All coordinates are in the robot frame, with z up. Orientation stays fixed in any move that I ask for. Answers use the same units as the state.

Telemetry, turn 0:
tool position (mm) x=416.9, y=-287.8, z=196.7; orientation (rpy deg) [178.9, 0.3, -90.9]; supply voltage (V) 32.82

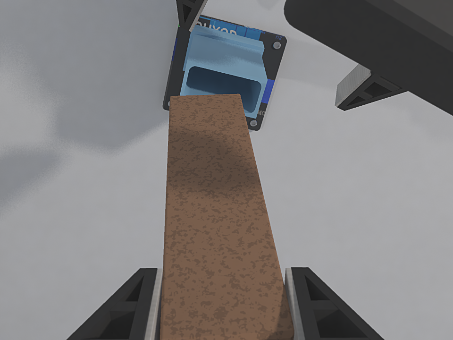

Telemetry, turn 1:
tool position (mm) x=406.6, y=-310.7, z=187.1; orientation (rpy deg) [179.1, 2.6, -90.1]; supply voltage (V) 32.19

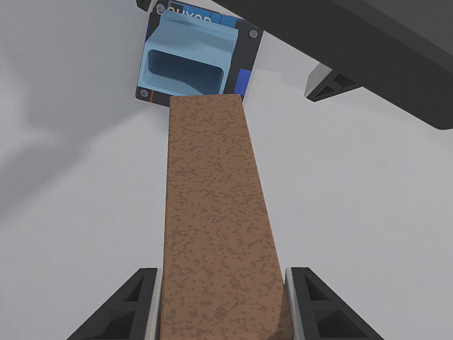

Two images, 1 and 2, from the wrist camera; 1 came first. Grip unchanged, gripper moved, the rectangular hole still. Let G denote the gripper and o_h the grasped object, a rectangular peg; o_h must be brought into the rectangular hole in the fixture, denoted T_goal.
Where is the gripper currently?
x=406.6, y=-310.7, z=187.1
